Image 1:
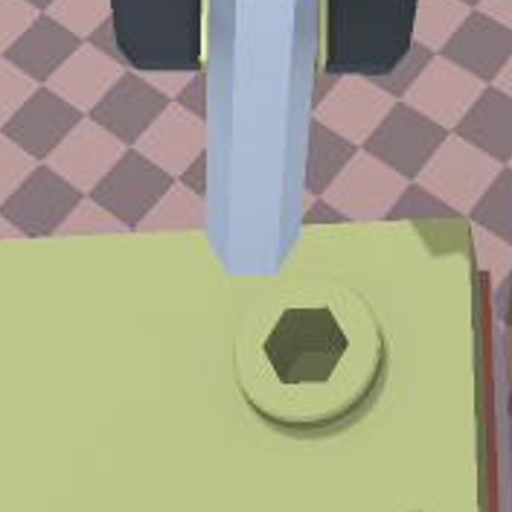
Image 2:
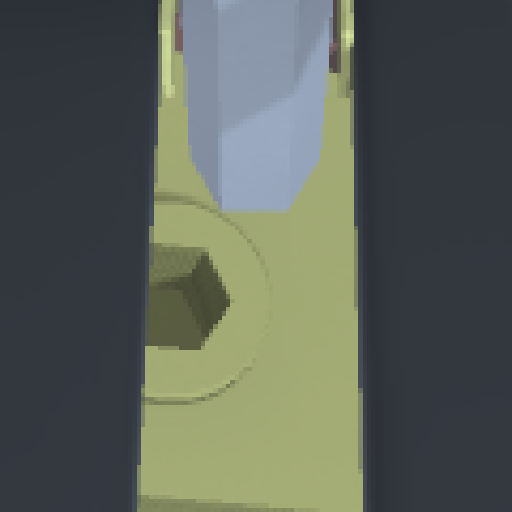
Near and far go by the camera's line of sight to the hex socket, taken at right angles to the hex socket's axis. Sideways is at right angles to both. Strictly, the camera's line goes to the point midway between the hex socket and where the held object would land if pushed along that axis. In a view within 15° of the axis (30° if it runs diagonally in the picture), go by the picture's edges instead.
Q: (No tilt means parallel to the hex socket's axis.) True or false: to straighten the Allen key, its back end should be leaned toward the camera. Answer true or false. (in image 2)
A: false
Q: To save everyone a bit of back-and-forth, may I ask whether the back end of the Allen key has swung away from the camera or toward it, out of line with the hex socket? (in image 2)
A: Toward
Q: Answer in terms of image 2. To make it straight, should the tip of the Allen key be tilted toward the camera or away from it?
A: The tip should be tilted 6° toward the camera.
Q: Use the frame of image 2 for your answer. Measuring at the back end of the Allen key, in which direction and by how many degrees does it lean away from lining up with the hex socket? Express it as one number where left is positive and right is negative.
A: +10°
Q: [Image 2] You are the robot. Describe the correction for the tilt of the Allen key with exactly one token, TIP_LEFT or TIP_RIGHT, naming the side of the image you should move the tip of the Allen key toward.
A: TIP_LEFT
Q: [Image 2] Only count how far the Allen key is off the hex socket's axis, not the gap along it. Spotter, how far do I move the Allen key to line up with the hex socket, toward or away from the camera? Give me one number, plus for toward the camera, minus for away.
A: +1.9 mm
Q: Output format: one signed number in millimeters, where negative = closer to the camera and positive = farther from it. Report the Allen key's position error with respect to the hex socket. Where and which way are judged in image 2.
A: 1.9
